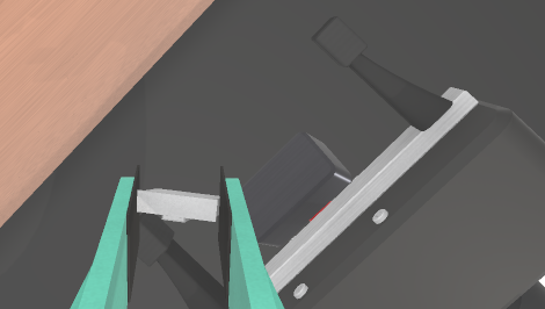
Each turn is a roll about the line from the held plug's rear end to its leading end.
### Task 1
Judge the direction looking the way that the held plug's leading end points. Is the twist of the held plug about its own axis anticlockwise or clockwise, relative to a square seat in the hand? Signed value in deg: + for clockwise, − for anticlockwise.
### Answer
6
